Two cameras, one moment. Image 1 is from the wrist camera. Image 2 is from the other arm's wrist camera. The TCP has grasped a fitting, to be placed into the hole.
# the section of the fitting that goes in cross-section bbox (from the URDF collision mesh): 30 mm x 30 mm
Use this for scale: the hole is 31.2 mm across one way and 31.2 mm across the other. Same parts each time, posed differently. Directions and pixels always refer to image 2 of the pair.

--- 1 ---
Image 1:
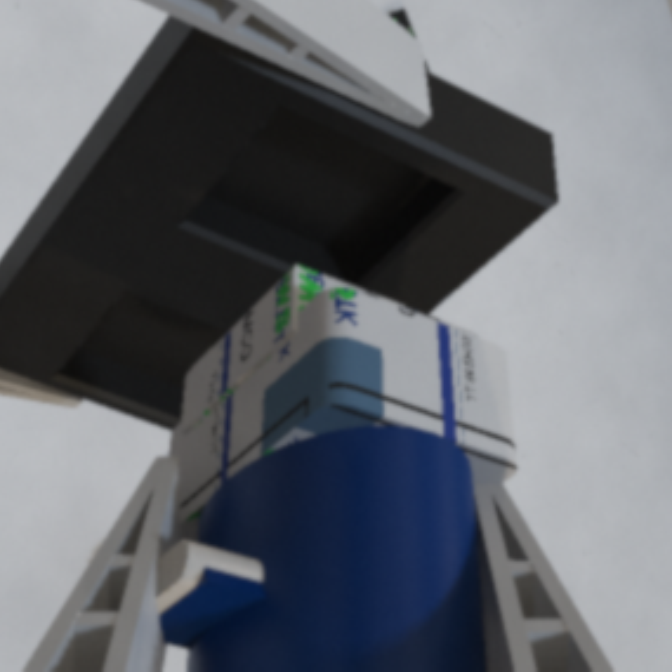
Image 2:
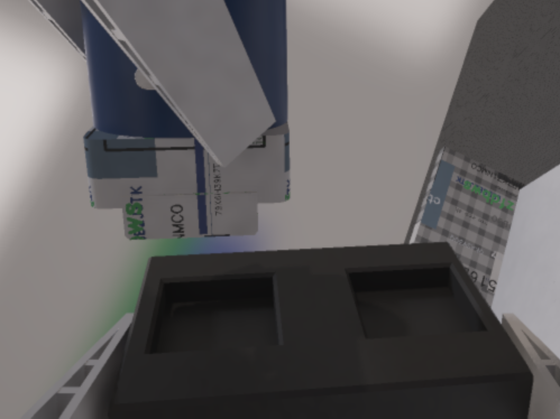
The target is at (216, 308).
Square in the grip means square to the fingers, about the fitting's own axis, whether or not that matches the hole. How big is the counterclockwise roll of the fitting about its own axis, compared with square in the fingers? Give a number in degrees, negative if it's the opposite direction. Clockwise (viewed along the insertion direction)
-31.6

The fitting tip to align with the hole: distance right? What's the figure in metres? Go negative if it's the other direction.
0.0034

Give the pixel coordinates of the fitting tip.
(198, 213)

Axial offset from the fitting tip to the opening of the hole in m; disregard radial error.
0.0274 m

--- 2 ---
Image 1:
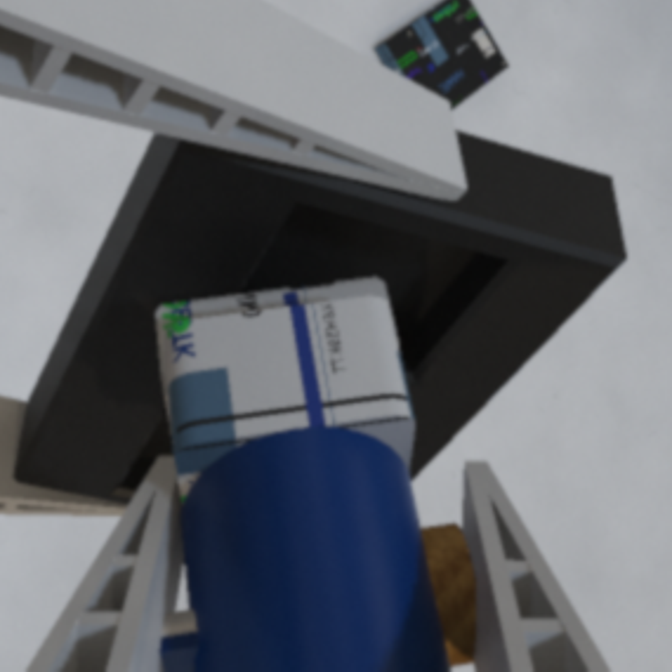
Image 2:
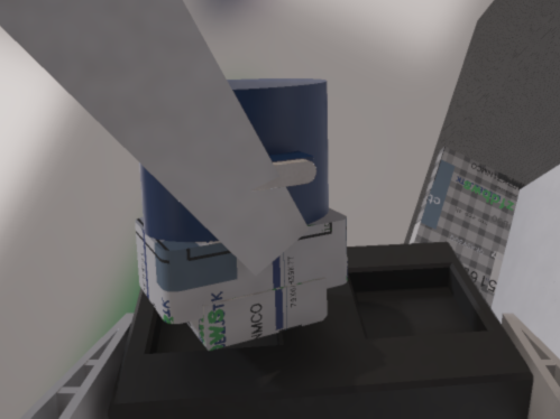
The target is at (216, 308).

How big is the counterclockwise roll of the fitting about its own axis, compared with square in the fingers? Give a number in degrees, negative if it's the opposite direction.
-0.3

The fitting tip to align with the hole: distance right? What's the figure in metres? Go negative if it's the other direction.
-0.0070

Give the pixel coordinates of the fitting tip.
(244, 311)

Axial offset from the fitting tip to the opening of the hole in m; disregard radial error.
0.0058 m

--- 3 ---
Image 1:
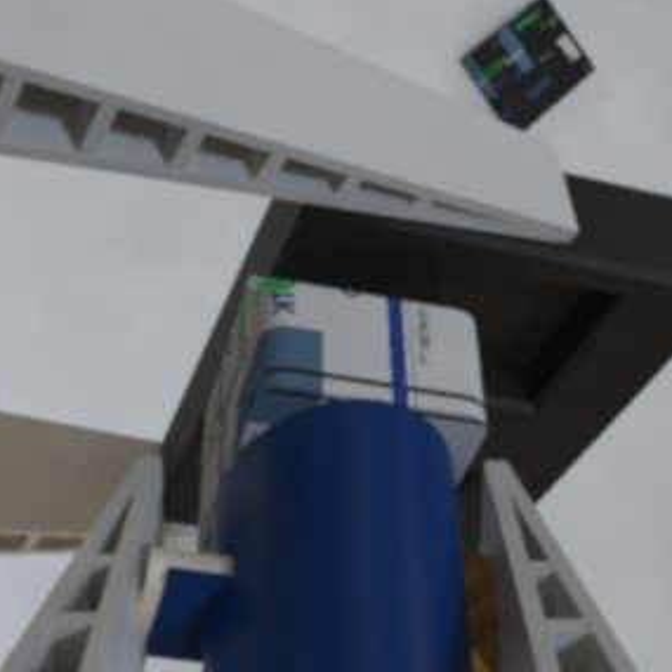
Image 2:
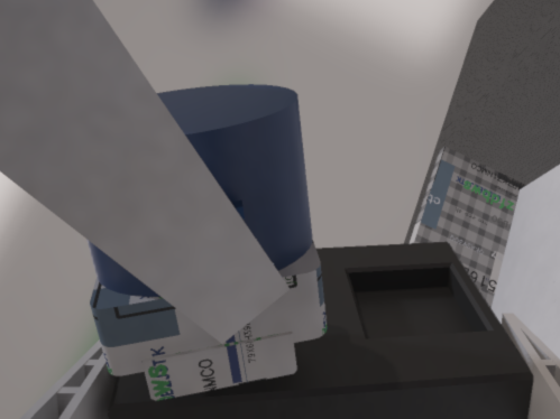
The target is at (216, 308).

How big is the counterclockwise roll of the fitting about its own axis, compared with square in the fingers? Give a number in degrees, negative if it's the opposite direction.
-13.8

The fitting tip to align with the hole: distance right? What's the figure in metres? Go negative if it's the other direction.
-0.0012

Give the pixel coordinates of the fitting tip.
(223, 342)

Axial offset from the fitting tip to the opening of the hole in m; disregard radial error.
0.0063 m
